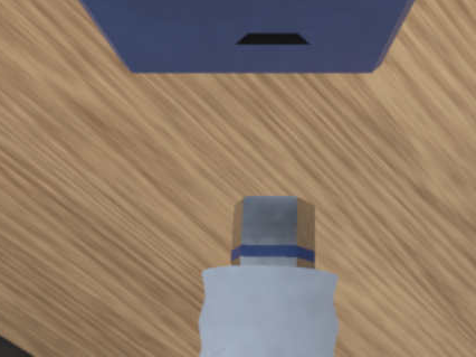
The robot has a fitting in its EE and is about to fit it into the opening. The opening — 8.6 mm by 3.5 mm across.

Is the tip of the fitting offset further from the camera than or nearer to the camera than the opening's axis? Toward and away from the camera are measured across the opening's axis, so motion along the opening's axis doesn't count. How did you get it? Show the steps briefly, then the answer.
Tip at (272, 200), opening at (272, 39)
Gap along the axis ≈ 17.8 mm
Pushed straight in, it lands at (272, 31)
Its miss has a component of 7.8 px nearer to the camera
Scale that way ≈ 3.51 px/mm
Offset = 7.8 / 3.51 = 2.2 mm
Answer: Nearer
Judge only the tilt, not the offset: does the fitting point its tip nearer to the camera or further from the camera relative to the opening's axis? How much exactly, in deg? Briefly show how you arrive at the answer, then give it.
Tip at (272, 200)
10 mm back along its center line: (268, 308)
If it were straight, that would be at (272, 308)
The difference has a component of 0.7 px nearer to the camera
At about 0.58 px/mm, that's 0.7 / 0.58 = 1.2 mm
Its tail end leans asin(1.2 / 10) = 7° that way, so its tip points further from the camera
Answer: 7° further
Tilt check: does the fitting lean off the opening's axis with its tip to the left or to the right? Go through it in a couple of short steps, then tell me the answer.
Tip at (272, 200)
10 mm back along its center line: (268, 308)
If it were straight, that would be at (272, 308)
The difference has a component of 3.4 px to the left
At about 10.85 px/mm, that's 3.4 / 10.85 = 0.3 mm
Its tail end leans asin(0.3 / 10) = 2° that way, so its tip points to the right
Answer: Right
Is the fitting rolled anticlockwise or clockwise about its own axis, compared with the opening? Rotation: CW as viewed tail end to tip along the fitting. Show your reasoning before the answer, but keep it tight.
Across its tip, its midline runs from (232, 200) to (312, 200)
Matched to the opening, that would run from (231, 198) to (312, 201)
So it's rolled about 7° anticlockwise
Answer: Anticlockwise
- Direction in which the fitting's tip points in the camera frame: [0.03, -0.91, 0.41]
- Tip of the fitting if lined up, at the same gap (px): (273, 202)
